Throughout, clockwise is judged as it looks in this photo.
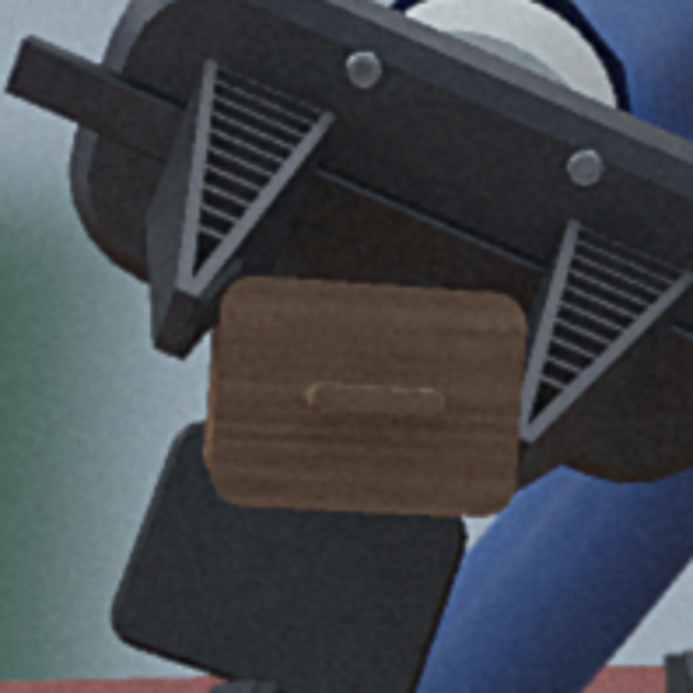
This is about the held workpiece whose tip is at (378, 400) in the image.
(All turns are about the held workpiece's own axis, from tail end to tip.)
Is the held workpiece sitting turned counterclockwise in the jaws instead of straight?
yes
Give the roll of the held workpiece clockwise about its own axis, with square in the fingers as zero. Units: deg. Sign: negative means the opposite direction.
-20
